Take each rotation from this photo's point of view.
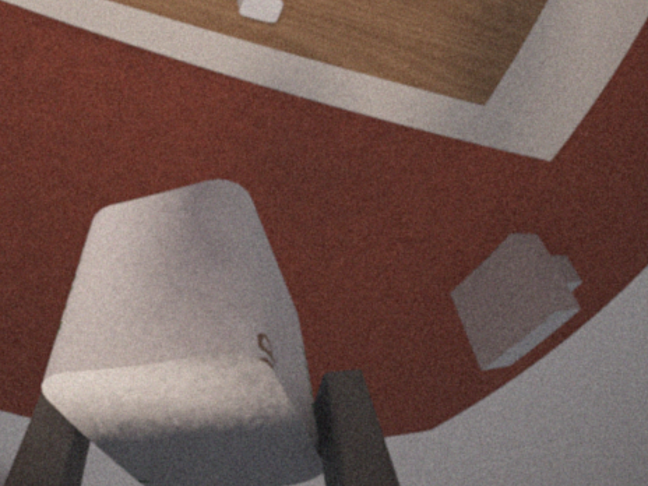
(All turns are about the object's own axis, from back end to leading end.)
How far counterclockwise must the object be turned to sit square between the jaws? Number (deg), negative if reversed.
-20
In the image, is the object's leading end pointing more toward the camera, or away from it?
Away
